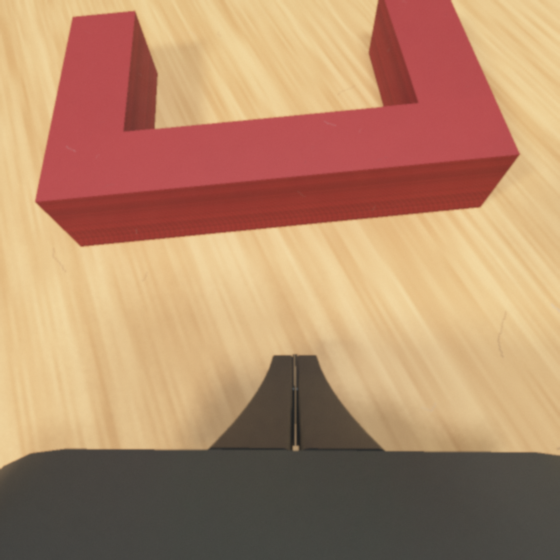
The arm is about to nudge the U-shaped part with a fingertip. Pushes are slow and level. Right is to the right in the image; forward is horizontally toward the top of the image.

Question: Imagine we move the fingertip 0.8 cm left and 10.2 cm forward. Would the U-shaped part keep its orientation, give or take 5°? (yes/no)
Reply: yes

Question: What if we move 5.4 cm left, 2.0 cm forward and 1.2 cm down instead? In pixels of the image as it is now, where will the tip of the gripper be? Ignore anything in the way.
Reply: (142, 330)
